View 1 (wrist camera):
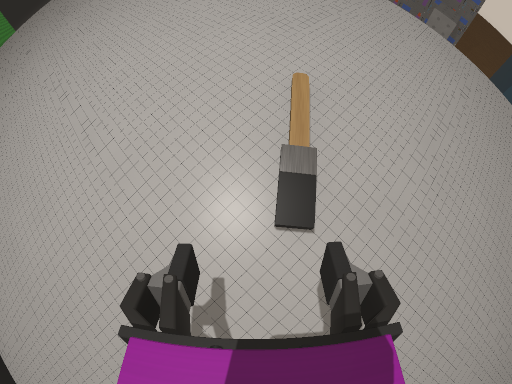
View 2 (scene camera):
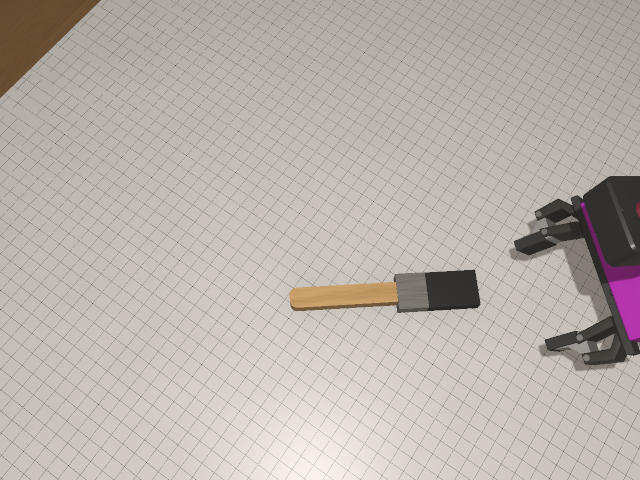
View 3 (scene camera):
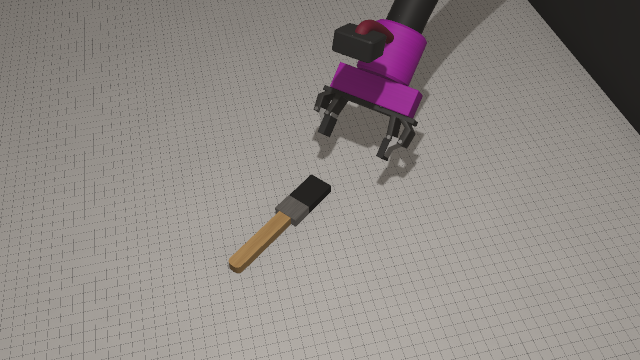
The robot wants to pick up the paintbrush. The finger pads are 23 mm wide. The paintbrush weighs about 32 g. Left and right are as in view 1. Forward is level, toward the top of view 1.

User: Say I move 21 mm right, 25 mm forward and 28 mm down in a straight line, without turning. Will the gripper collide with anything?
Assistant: No.
